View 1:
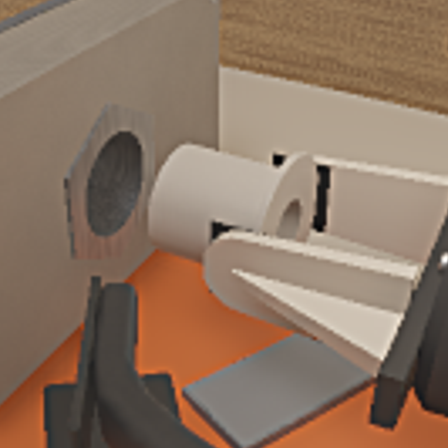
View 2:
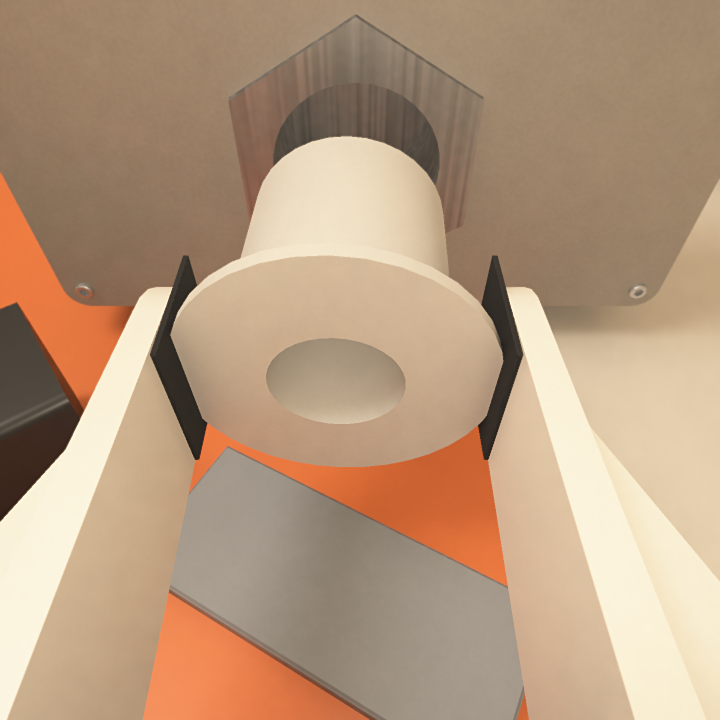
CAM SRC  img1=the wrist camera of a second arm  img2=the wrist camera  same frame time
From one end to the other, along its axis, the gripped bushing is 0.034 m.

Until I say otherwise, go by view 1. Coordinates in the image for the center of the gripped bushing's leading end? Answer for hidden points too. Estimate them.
(177, 197)
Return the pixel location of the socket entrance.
(116, 184)
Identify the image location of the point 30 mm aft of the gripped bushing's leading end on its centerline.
(274, 227)
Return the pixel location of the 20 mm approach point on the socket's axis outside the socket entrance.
(175, 200)
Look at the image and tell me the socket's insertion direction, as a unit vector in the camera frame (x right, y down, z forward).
[-0.88, -0.22, 0.42]
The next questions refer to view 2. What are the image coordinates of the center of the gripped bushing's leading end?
(349, 225)
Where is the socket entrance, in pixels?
(356, 168)
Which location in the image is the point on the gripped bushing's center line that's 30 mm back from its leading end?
(337, 361)
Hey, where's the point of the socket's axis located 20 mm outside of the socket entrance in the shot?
(356, 229)
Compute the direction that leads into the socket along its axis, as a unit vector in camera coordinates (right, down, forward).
[0.00, -0.75, 0.66]
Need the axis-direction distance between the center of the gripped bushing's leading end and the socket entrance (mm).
21.3 mm
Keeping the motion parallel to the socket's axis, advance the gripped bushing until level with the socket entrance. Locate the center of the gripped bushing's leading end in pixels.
(350, 160)
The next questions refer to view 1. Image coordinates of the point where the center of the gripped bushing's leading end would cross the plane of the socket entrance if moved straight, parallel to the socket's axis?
(113, 181)
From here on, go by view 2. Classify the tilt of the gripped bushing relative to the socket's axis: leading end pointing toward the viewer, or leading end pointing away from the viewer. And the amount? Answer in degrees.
Toward, 1 degree
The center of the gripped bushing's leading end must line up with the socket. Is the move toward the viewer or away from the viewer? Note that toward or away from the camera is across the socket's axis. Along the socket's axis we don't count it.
Away
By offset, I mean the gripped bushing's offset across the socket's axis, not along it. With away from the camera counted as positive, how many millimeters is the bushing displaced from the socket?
-1.7 mm
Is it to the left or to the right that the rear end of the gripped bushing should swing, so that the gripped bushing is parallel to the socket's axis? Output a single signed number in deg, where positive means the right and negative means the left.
2
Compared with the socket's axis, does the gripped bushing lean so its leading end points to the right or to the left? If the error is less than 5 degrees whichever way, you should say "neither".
neither
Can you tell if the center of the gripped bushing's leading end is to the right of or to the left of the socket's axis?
Left
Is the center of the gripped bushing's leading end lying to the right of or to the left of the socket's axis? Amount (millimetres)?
Left, 1.2 mm
